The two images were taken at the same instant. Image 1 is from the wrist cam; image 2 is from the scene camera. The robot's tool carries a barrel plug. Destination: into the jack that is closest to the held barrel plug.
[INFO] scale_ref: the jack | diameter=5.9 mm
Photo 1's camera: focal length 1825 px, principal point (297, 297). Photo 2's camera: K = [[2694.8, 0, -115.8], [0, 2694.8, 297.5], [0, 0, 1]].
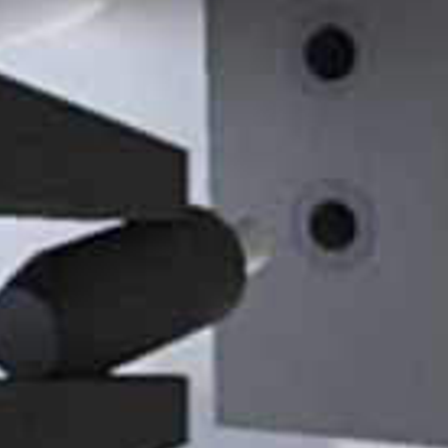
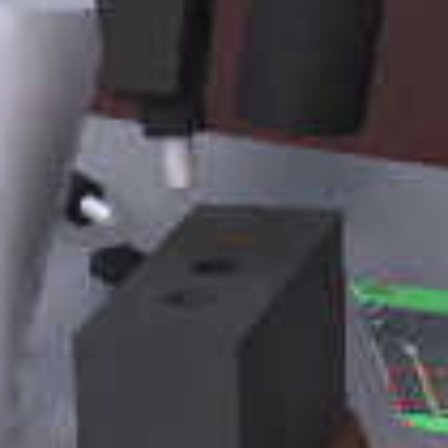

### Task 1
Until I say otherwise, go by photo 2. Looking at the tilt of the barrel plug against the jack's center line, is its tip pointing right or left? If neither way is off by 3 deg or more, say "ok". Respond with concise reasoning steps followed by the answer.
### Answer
Tip at (183, 187)
10 mm back along its center line: (176, 135)
If it were straight, that would be at (181, 134)
The difference has a component of 5.1 px left
At about 5.51 px/mm, that's 5.1 / 5.51 = 0.9 mm
Its rear end leans asin(0.9 / 10) = 5° that way, so its tip points right
Final answer: right
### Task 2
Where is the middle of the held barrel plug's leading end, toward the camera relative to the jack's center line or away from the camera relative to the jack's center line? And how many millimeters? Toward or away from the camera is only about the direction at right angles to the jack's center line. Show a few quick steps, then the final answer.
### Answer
Photo 2: tip at (183, 187), jack at (188, 297)
Photo 1: tip at (248, 242), jack at (332, 225)
Let g be the gap along the axis, d the offset away from photo 2's camera, and s the offset to the right in photo 2
s ≈ -0.2 mm
In photo 2 it looks 20.4 mm out along the axis: 0.95 g + 0.31 d = 20.4
In photo 1 it looks -1.6 mm across the axis (down is positive): -0.99 d + 0.13 s = -1.6
Solving: g = 21.0 mm, d = 1.6 mm
Final answer: 1.6 mm away
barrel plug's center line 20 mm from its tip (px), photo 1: (140, 285)
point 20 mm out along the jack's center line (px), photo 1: (258, 256)
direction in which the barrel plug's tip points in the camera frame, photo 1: [0.46, -0.22, 0.86]
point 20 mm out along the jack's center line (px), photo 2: (184, 194)
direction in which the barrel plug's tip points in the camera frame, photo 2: [0.16, 0.94, 0.31]
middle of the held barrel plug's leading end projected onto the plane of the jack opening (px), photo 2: (187, 295)
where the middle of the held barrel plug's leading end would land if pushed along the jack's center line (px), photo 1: (326, 211)
